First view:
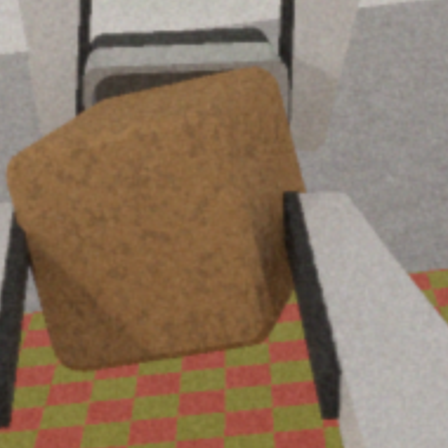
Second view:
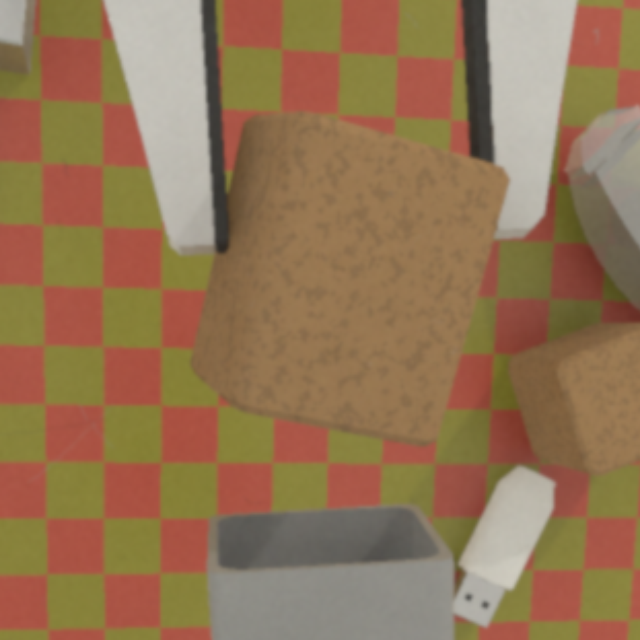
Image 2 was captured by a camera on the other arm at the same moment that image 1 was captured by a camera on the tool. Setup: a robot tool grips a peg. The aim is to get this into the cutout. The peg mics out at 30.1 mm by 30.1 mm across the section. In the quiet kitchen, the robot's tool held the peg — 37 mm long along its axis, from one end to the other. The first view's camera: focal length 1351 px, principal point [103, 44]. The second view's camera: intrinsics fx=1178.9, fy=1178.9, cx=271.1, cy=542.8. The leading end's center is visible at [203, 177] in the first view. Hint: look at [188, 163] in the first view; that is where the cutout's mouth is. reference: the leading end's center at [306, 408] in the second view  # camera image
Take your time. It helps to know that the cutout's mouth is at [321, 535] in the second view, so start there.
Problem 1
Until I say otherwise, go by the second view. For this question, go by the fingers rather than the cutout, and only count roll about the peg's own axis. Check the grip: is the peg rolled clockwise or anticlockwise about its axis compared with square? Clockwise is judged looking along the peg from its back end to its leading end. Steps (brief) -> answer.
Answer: Across its leading end, its midline runs from [213, 390] to [395, 426]
Square in the fingers, that would run from [210, 386] to [400, 430]
So it's rolled about 13° anticlockwise
So: Anticlockwise
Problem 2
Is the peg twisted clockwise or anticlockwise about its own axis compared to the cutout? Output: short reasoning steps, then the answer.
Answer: Across its leading end, its midline runs from [213, 390] to [395, 426]
Matched to the cutout, that would run from [210, 386] to [400, 430]
So it's rolled about 13° anticlockwise
So: Anticlockwise
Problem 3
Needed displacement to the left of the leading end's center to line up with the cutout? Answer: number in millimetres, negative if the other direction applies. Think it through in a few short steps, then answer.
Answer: Leading end at [306, 408], cutout at [321, 535]
Gap along the axis ≈ 19.3 mm
Pushed straight in, it lands at [311, 540]
Its miss has a component of 9.8 px to the left
Scale that way ≈ 6.84 px/mm
Offset = 9.8 / 6.84 = 1.4 mm
So: -1.4
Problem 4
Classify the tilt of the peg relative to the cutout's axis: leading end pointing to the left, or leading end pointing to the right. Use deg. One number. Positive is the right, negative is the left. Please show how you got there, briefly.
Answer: Leading end at [306, 408]
30 mm back along its center line: [360, 192]
If it were straight, that would be at [297, 186]
The difference has a component of 62.9 px to the right
At about 7.46 px/mm, that's 62.9 / 7.46 = 8.4 mm
Its back end leans asin(8.4 / 30) = 16° that way, so its leading end points to the left
So: -16
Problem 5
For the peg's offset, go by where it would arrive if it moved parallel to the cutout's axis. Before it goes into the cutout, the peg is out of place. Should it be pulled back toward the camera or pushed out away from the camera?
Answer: Pushed out
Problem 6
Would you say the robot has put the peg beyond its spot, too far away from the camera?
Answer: No
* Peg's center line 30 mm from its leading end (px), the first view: [149, 233]
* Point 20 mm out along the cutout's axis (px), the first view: [193, 195]
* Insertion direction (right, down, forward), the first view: [0.02, -0.16, 0.99]
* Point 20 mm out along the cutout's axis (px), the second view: [316, 400]
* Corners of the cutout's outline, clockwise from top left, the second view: [216, 516], [409, 505], [445, 557], [216, 571]
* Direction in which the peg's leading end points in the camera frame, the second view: [-0.23, 0.94, 0.25]
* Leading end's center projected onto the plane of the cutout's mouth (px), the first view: [197, 148]
